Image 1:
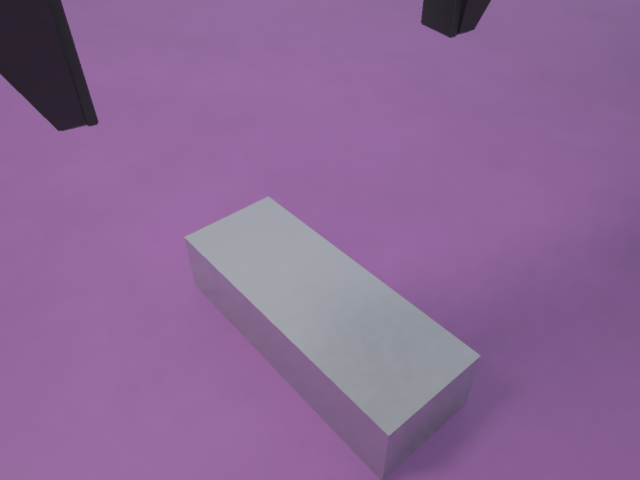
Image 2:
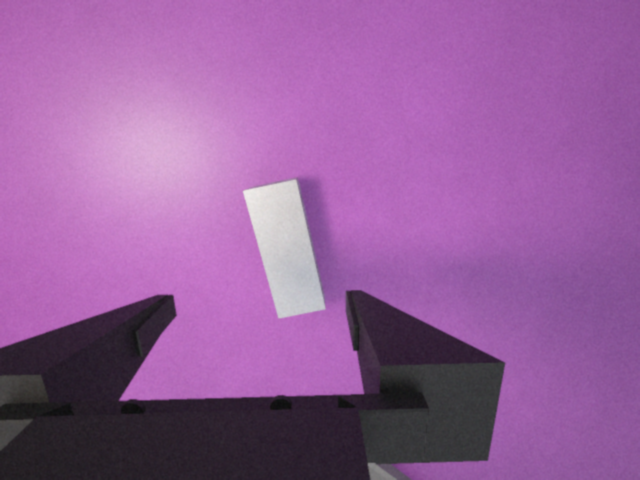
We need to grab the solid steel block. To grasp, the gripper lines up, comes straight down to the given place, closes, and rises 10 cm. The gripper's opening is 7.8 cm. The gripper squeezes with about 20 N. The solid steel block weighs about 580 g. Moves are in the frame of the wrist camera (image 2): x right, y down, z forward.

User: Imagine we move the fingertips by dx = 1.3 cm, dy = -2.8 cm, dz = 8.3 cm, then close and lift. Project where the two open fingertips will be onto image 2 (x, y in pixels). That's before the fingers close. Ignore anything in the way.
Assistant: [247, 242] and [354, 240]

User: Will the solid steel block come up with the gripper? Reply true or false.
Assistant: true

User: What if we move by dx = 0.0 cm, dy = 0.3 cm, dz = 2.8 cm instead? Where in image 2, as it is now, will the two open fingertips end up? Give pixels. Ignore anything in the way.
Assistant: [199, 299] and [341, 296]

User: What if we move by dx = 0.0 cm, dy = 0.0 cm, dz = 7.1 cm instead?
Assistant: [224, 283] and [336, 280]

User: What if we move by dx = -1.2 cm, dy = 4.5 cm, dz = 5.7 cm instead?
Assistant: [198, 355] and [319, 352]

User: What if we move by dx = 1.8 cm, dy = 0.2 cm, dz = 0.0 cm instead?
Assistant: [215, 309] and [384, 305]

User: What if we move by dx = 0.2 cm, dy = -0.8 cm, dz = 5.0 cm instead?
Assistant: [215, 274] and [341, 271]

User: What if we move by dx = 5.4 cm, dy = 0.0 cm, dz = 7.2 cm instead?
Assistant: [302, 282] and [414, 280]

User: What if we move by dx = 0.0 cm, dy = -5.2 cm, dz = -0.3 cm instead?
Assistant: [172, 190] and [346, 187]

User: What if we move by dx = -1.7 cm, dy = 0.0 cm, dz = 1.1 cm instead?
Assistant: [151, 299] and [308, 295]
